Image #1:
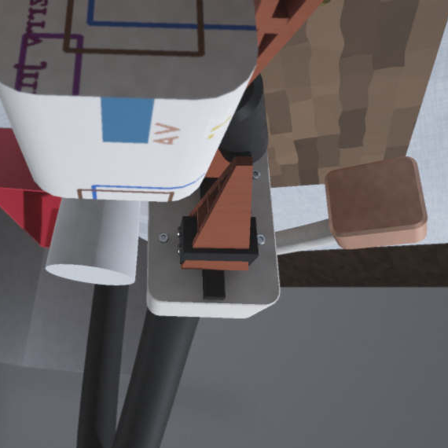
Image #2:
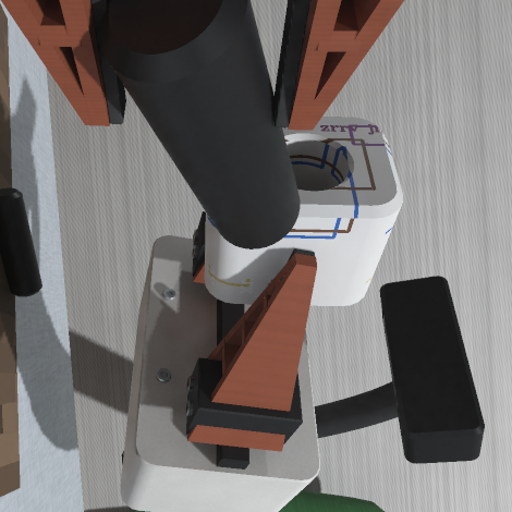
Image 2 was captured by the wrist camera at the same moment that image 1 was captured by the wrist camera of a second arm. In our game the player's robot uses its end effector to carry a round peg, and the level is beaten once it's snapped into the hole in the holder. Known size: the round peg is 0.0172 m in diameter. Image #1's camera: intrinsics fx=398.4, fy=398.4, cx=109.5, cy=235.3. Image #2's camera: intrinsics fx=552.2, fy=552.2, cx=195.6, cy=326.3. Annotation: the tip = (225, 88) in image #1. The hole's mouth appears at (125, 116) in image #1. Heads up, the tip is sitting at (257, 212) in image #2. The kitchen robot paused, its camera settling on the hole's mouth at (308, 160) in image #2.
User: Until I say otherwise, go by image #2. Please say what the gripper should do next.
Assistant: Swing the round peg's rear end 12 deg to the right and 25 deg further from the camera, pivoting on its tip. Shift the round peg 0.009 m to the right and 0.026 m further from the camera. Then slide it straight in.
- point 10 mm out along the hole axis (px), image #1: (124, 141)
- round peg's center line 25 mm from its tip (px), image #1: (235, 119)
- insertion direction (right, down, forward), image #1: [-0.01, -0.32, -0.95]
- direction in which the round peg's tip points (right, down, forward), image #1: [-0.39, -0.03, -0.92]
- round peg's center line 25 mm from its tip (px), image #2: (229, 146)
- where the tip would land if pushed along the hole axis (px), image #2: (254, 233)
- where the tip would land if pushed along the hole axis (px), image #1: (232, 71)
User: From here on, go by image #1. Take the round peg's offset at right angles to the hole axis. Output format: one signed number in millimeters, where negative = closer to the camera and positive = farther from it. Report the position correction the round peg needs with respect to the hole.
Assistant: -18
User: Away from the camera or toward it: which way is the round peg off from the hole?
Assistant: away
